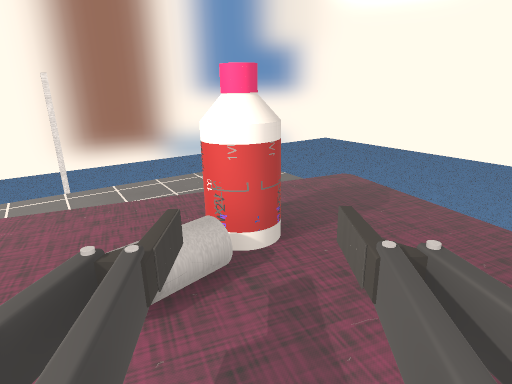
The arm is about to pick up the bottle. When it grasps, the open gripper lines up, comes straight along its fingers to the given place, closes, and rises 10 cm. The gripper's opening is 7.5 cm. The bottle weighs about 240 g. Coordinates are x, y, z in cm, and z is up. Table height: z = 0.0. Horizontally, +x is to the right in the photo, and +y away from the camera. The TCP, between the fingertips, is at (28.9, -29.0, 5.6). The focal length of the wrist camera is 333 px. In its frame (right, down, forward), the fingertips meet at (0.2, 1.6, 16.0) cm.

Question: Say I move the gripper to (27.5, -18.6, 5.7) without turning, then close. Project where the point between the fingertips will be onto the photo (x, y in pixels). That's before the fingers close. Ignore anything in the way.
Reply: (239, 171)

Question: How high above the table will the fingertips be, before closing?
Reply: 5.7 cm

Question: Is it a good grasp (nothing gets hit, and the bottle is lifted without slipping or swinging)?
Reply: Yes
